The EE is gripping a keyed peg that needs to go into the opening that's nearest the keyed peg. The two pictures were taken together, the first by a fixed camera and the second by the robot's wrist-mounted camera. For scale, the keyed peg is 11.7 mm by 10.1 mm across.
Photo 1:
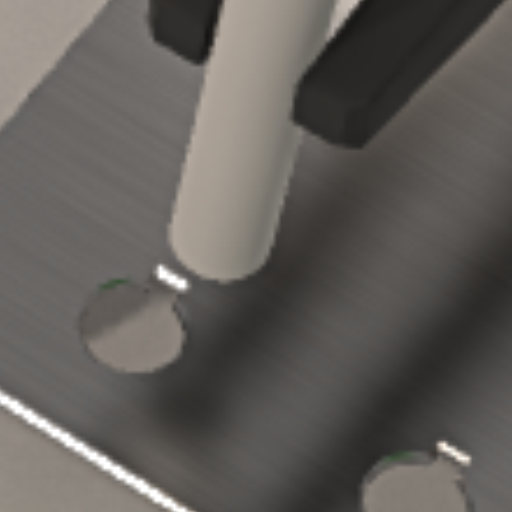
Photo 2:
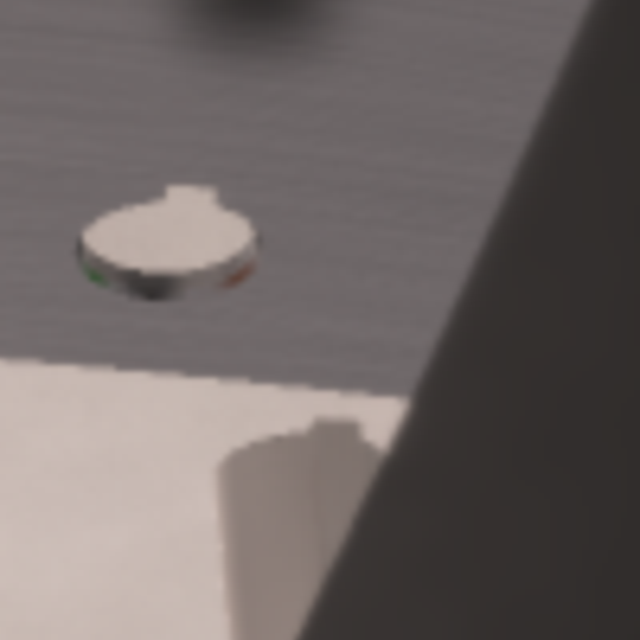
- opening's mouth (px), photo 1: (133, 325)
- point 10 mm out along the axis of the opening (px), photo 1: (142, 273)
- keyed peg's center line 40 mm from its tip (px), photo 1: (276, 14)
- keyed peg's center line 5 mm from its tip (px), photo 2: (311, 552)
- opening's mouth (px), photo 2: (169, 252)
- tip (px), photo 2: (302, 471)
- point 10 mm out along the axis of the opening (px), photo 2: (180, 398)
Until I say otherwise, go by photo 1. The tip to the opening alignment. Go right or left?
left
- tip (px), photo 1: (220, 237)
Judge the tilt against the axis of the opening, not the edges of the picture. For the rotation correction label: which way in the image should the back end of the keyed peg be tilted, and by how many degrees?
Left, 2°
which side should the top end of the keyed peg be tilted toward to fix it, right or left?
left
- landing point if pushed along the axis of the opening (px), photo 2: (280, 223)
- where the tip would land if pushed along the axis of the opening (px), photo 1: (203, 323)
